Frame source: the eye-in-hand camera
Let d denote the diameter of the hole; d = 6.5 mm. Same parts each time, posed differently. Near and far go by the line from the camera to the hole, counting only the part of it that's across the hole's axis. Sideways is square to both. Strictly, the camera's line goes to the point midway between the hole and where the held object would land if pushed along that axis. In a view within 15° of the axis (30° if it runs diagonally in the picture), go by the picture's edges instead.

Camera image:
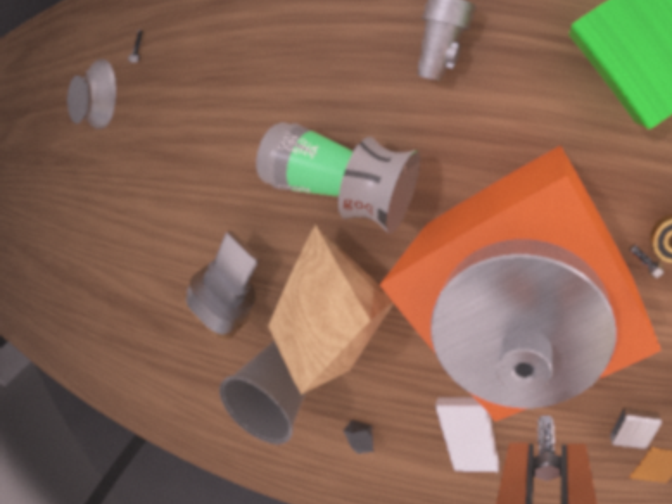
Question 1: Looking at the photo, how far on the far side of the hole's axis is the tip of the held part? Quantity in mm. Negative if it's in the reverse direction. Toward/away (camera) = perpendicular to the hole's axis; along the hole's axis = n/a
10
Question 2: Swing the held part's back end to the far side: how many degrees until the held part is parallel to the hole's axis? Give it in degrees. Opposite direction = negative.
1

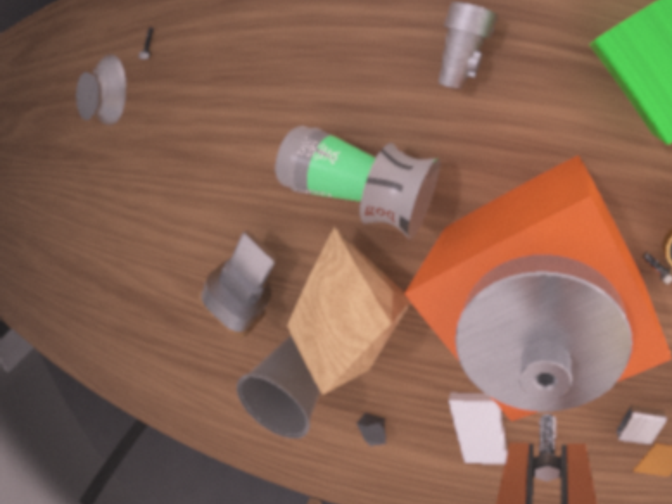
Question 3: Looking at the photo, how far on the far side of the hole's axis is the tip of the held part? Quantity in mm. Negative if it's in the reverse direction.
1
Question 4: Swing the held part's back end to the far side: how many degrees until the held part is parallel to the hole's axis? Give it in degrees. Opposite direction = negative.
0

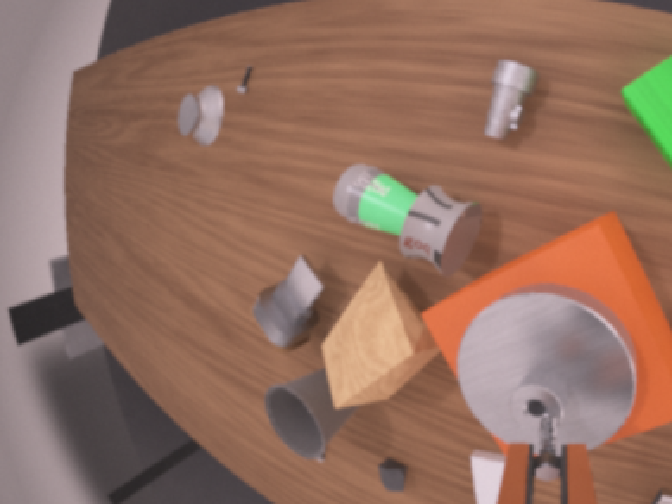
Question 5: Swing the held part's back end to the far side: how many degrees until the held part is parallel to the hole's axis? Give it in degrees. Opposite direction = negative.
-8

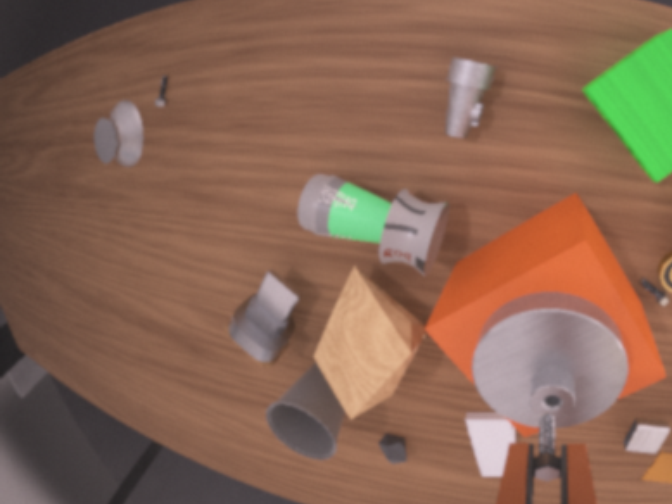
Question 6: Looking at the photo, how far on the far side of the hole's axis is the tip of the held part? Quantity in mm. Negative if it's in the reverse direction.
-19
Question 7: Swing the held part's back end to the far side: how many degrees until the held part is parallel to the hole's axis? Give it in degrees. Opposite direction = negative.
-3

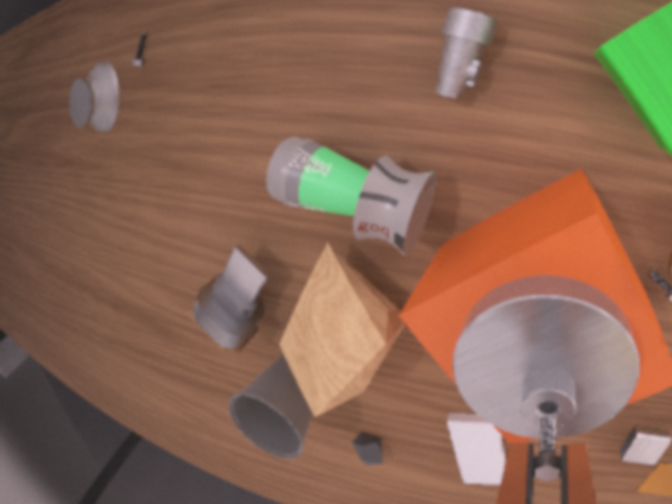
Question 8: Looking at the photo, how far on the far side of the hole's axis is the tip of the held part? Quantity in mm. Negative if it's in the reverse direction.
0
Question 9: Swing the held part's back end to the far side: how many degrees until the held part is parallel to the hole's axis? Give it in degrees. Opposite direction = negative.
0

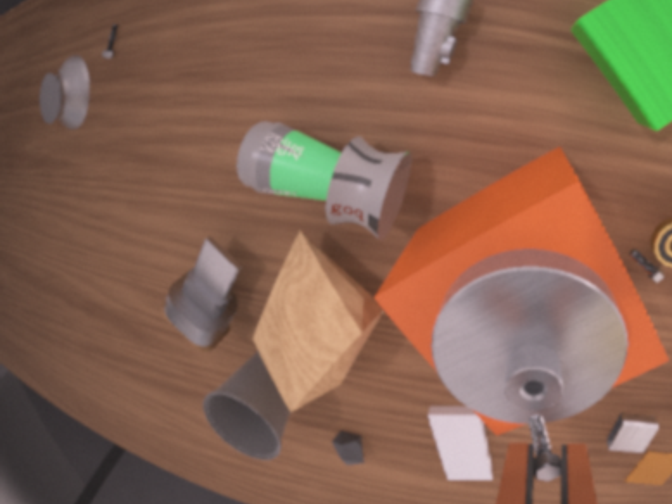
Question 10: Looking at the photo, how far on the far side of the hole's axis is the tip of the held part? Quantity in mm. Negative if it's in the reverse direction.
10
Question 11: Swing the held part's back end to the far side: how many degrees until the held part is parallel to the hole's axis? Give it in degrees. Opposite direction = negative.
-1

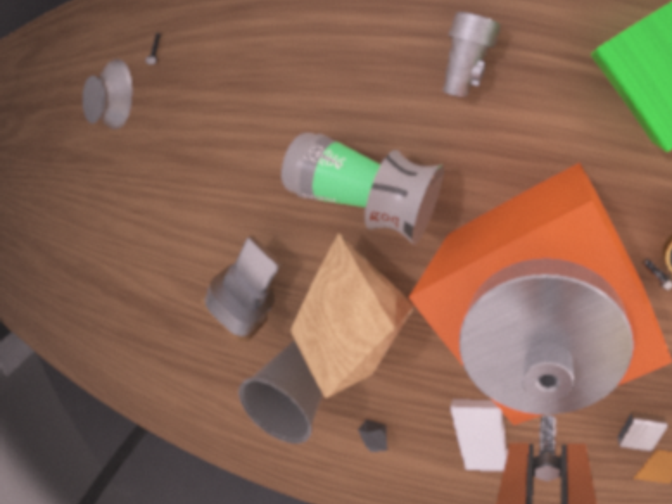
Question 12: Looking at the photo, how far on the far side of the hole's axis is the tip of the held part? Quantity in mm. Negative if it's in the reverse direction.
0
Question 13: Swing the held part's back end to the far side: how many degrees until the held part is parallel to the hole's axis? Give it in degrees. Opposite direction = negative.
0
